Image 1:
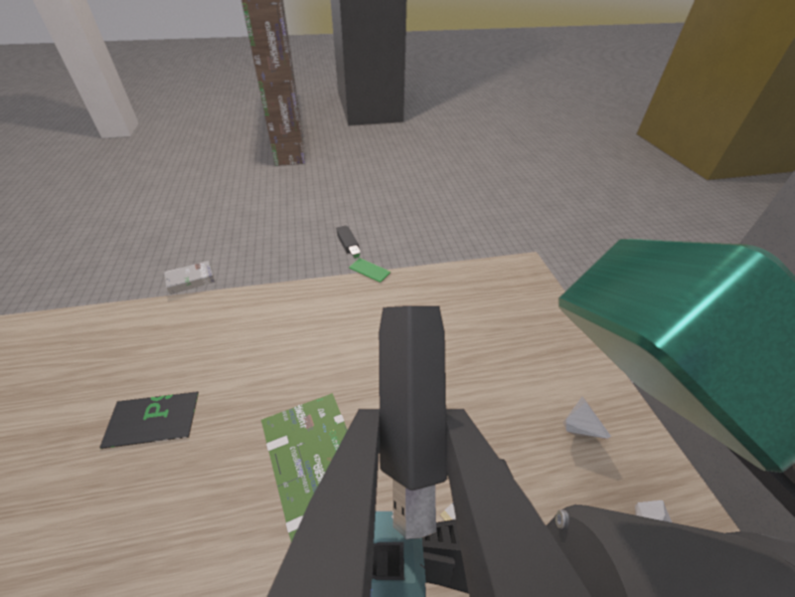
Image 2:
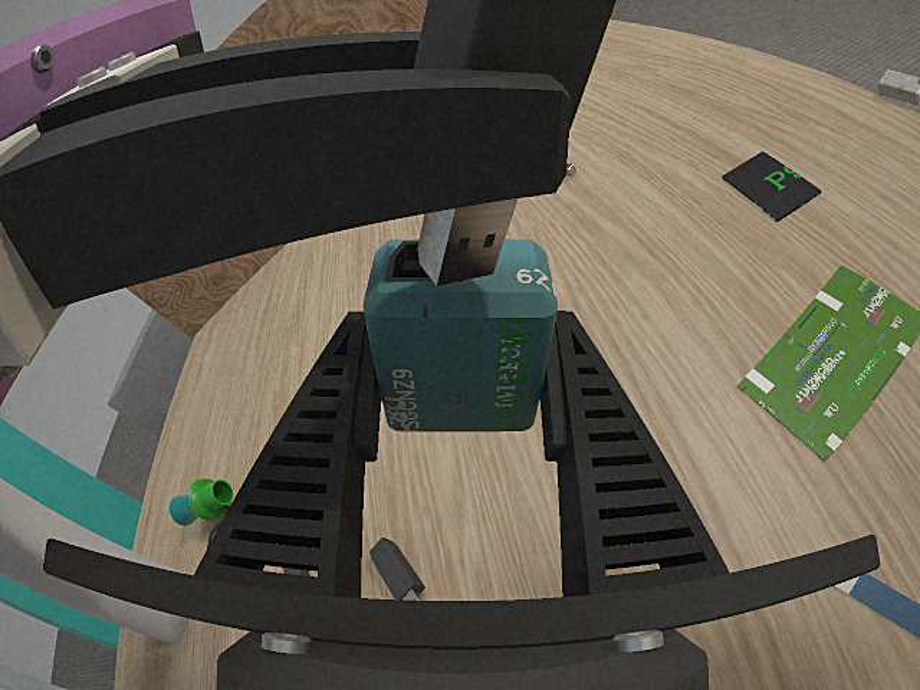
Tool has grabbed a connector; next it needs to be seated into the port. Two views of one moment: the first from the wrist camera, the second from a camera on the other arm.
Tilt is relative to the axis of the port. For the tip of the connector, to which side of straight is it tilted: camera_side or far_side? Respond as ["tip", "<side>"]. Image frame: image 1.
["tip", "camera_side"]

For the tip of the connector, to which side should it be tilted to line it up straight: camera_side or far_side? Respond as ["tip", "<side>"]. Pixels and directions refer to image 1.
["tip", "far_side"]

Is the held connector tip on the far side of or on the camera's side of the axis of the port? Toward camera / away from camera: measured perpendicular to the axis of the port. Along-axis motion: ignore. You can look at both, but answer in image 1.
Far side

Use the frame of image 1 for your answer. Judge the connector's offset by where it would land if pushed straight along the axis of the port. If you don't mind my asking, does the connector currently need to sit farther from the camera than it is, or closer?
closer

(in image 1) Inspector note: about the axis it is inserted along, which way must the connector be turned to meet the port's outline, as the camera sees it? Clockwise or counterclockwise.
clockwise

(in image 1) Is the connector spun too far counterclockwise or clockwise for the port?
Counterclockwise
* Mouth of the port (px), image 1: x=382, y=560
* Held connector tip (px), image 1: x=412, y=529
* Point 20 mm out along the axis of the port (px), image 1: x=381, y=477
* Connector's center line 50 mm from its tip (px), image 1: x=410, y=310
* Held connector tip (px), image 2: x=450, y=263
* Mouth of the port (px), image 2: x=425, y=260
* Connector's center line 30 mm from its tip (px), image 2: x=516, y=18
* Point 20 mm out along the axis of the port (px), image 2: x=418, y=125
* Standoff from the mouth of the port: 4.6 mm
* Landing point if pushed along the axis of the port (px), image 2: x=450, y=291
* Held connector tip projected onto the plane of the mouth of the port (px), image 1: x=412, y=547

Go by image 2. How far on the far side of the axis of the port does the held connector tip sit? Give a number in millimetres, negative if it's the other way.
-7.2
